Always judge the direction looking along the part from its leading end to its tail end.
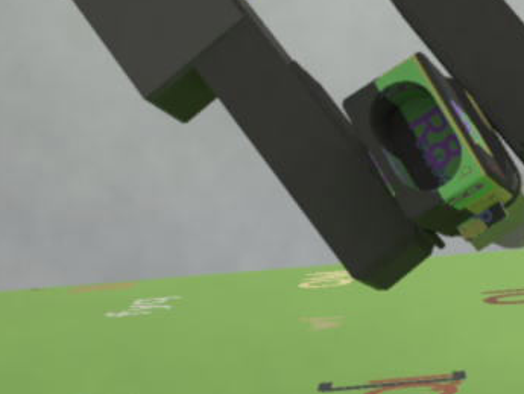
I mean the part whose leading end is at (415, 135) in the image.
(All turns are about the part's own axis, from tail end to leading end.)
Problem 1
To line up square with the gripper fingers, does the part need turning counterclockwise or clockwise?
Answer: counterclockwise
